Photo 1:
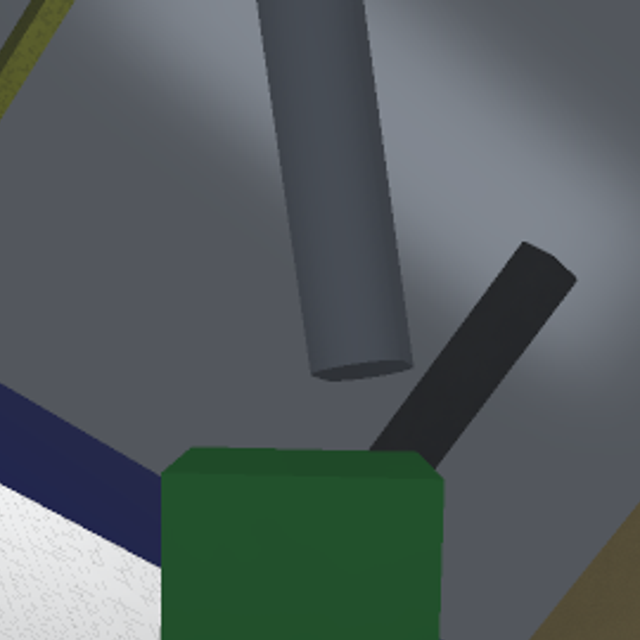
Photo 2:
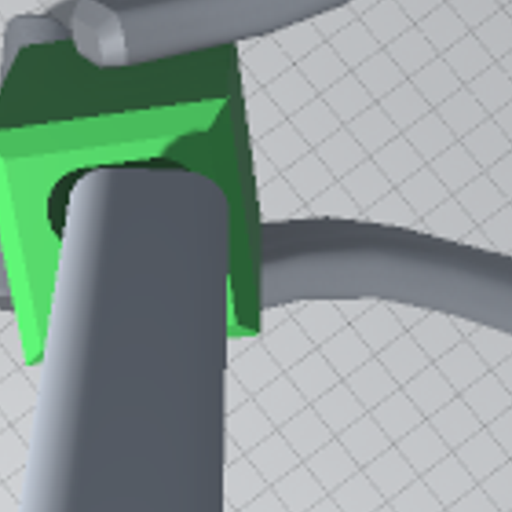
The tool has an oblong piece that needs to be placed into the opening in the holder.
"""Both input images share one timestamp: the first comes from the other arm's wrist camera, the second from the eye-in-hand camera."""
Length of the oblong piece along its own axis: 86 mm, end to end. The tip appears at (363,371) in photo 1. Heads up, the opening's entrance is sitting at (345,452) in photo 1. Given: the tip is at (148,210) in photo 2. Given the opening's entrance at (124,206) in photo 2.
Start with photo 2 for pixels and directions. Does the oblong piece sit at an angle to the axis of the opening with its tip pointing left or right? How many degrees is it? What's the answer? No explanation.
left, 2°
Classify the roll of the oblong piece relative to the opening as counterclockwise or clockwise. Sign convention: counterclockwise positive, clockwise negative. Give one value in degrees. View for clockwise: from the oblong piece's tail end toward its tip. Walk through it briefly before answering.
Across its tip, its midline runs from (69,206) to (227,214)
Matched to the opening, that would run from (70,220) to (226,200)
So it's rolled about 11° clockwise
So: -11
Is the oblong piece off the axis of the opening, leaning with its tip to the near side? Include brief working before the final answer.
If it were straight, the oblong piece would be seen about 17° from end-on
It's seen about 27° from end-on
Its tail end leans 27 - 17 = 10° to the far side, so its tip points to the near side
So: yes
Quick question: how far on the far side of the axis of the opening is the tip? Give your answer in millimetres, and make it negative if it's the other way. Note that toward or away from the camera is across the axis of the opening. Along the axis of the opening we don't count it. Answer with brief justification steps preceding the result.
Photo 2: tip at (148,210), opening at (124,206)
Photo 1: tip at (363,371), opening at (345,452)
Let g be the gap along the axis, d the offset away from photo 2's camera, and s the offset to the right in photo 2
s ≈ 2.3 mm
In photo 2 it looks -0.1 mm out along the axis: 0.3 g + 0.95 d - 0.02 s = -0.1
In photo 1 it looks 7.4 mm out along the axis: 1.0 g - 0.01 d + 0.02 s = 7.4
Solving: g = 7.3 mm, d = -2.4 mm
So: -2.4
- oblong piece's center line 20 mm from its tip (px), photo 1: (332,146)
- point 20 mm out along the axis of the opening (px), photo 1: (351,233)
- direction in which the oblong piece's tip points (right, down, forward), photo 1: [0.14, 0.98, 0.11]
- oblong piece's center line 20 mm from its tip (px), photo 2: (138,318)
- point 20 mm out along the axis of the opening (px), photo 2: (111,273)
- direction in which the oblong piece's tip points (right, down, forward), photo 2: [0.01, -0.61, 0.79]
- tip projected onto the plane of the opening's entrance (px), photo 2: (152,187)
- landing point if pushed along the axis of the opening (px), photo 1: (361,452)
